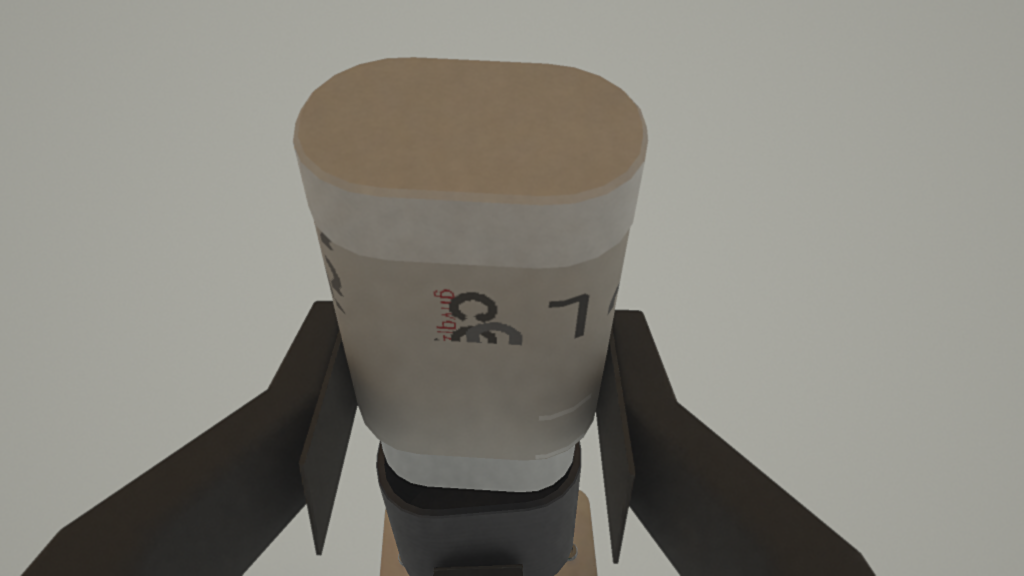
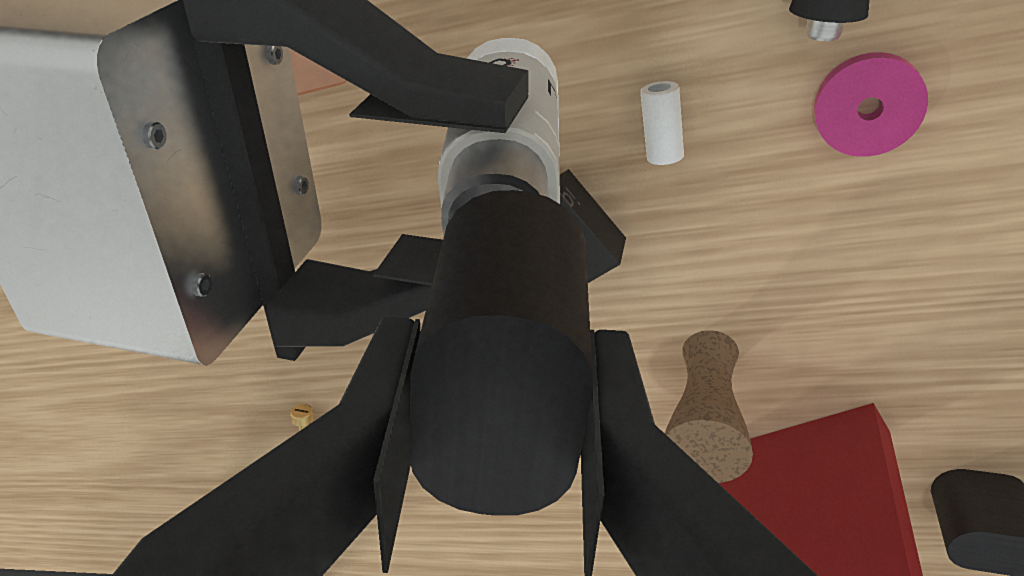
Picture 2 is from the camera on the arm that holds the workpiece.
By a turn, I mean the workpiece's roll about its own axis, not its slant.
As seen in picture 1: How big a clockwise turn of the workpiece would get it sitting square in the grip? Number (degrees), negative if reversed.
3
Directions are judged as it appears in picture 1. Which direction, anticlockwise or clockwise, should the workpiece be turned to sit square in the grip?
Clockwise
